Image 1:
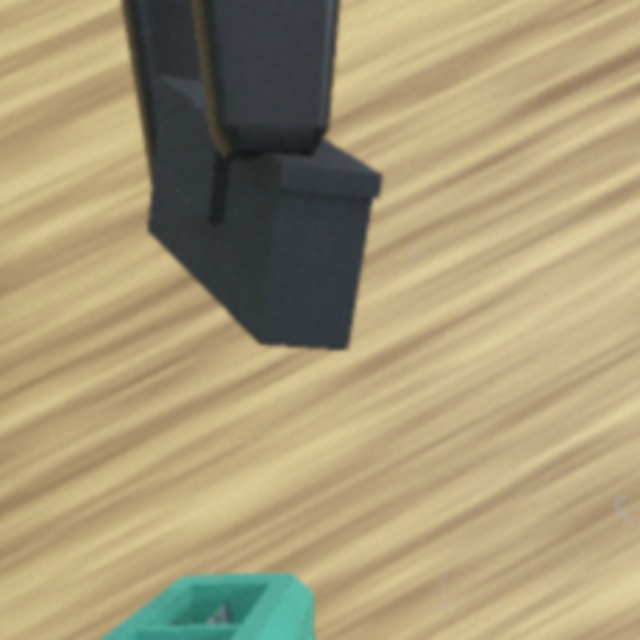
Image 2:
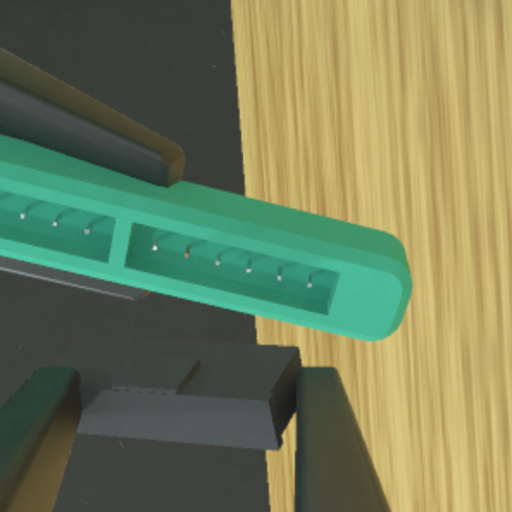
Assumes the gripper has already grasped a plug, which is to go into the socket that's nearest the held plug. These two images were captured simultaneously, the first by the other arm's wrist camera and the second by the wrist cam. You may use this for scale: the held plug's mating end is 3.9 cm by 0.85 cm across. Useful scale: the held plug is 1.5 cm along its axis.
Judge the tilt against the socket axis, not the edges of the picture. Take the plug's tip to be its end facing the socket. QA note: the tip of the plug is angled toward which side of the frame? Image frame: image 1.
Left
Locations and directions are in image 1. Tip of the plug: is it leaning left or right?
Left.
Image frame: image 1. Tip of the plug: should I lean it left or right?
Right.
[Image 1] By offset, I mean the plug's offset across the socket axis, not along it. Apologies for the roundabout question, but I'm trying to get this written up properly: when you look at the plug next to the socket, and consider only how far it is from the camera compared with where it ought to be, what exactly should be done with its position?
Move it farther from the camera
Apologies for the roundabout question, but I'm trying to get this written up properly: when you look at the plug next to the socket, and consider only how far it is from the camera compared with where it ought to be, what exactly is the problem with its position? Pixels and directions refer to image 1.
It's too close to the camera
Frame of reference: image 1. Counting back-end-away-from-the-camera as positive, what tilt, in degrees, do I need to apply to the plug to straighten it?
18 degrees
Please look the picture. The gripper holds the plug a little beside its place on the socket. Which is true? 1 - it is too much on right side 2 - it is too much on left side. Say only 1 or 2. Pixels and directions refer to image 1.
1
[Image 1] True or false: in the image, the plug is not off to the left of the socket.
True
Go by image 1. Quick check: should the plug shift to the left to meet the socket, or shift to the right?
It should shift to the left.
